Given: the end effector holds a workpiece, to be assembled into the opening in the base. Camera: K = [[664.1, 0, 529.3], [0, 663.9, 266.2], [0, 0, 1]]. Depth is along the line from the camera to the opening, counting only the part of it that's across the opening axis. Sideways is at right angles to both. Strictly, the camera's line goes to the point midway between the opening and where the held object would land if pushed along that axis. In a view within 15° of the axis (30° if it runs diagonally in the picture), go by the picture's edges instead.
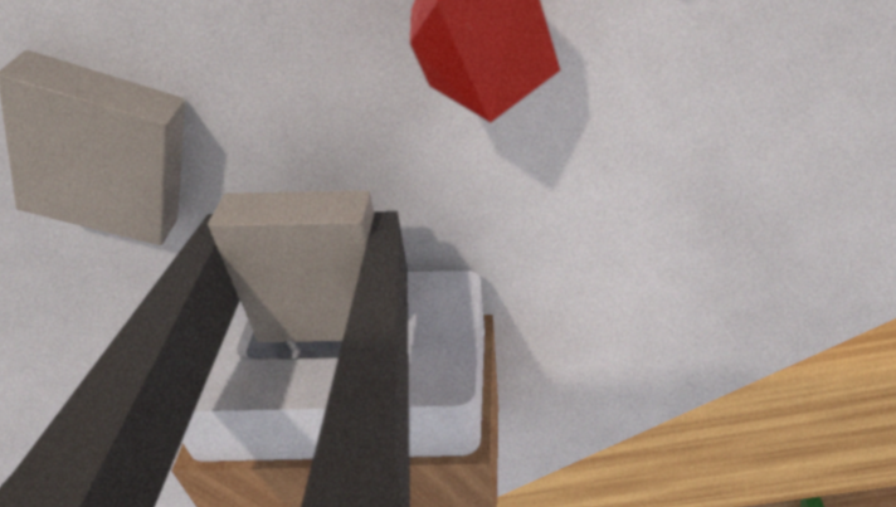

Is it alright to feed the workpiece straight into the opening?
Yes. It's lined up and straight, so slide it straight in.

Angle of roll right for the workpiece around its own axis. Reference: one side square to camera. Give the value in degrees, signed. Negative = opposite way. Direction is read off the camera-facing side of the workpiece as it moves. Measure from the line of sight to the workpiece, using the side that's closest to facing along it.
-23
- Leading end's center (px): (327, 324)
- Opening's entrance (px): (324, 328)
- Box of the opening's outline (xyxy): [240, 303, 401, 355]
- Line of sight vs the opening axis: 45°
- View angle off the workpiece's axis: 46°
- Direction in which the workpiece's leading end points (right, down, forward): [0.01, 0.74, 0.67]
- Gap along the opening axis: 2.0 mm
